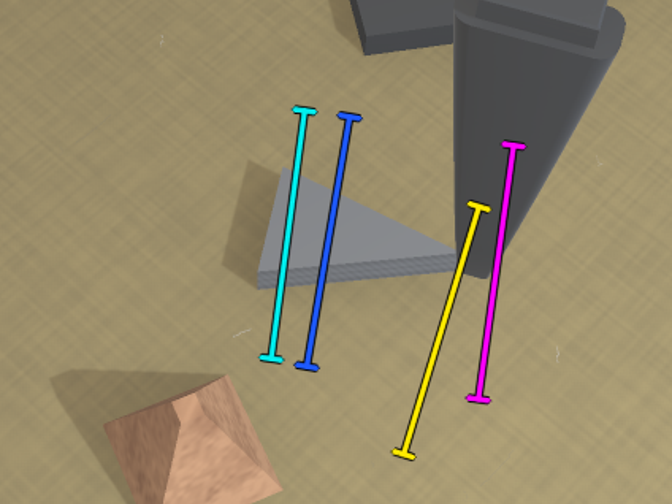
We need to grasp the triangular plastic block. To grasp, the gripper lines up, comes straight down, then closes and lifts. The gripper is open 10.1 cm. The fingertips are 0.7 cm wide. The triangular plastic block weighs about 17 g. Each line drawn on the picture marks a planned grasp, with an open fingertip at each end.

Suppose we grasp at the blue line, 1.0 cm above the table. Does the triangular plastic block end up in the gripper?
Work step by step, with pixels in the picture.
Open fingertips: (306, 366) and (349, 116)
Way in: clear.
The fingers overlap it by 0.3 cm from their tips.
Width at the pads: 3.1 cm
Once gripped, the pads press on it about 20° from head-on.
Weight: about 17 g
Center of mass: (332, 238), 0.1 cm horizontally from the middle of where it's gripped
The pads can hold that.
Answer: Yes
